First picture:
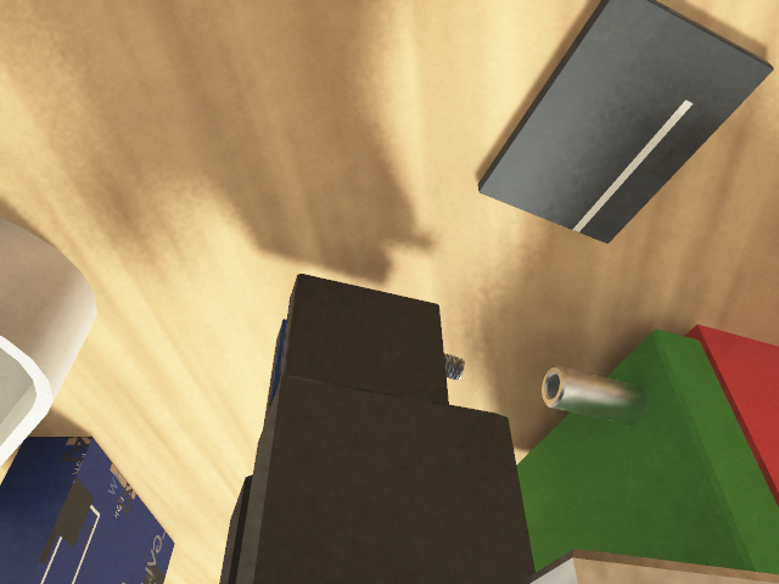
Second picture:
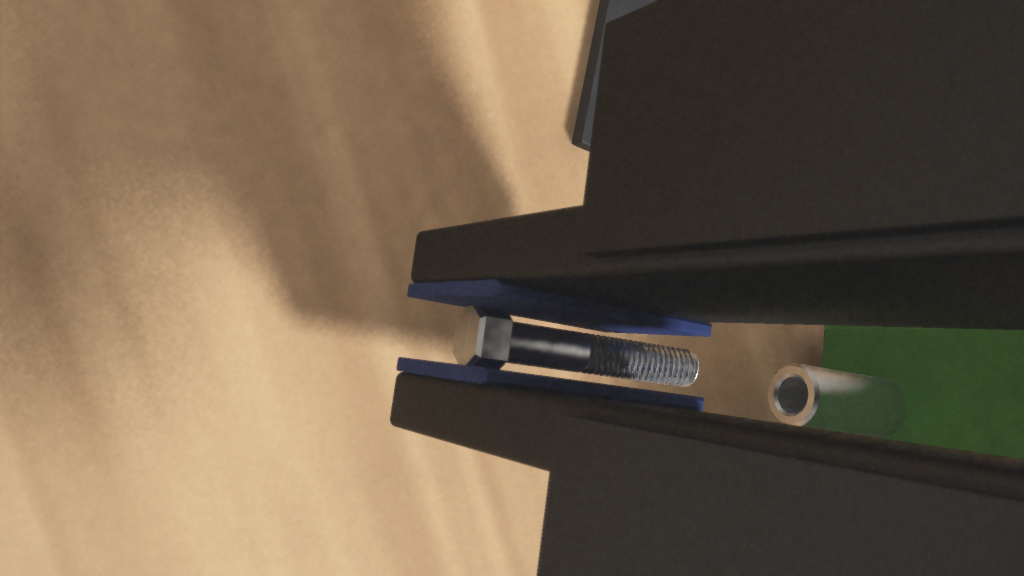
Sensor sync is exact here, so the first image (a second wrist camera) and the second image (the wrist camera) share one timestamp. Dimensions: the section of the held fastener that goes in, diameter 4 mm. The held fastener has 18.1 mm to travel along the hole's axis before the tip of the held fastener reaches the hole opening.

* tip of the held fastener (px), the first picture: (460, 369)
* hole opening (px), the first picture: (551, 385)
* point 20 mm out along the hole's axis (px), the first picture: (446, 360)
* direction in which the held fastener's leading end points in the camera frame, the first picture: [0.94, 0.30, 0.13]
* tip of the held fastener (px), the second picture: (687, 368)
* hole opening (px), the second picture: (790, 394)
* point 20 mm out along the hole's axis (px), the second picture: (658, 375)
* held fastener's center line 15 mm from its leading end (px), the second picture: (560, 349)
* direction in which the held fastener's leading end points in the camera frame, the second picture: [0.89, 0.16, 0.42]
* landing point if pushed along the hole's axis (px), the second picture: (806, 386)
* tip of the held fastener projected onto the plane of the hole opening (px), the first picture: (557, 392)
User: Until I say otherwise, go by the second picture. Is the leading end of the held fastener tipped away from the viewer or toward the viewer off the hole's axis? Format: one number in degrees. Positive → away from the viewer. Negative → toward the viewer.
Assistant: -5
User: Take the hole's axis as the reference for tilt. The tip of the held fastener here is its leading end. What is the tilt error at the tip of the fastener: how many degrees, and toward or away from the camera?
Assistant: 5° toward the camera
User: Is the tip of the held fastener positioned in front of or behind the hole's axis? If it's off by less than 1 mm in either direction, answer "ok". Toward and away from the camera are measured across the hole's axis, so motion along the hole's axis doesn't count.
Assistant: in front
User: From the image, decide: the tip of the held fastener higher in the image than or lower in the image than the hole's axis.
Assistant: higher
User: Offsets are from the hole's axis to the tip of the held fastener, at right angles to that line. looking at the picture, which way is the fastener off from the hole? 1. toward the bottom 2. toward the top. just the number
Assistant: 2
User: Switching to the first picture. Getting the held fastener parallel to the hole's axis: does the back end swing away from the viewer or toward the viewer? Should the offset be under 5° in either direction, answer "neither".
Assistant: neither
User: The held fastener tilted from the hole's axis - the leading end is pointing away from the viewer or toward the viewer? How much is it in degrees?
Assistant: 3° toward
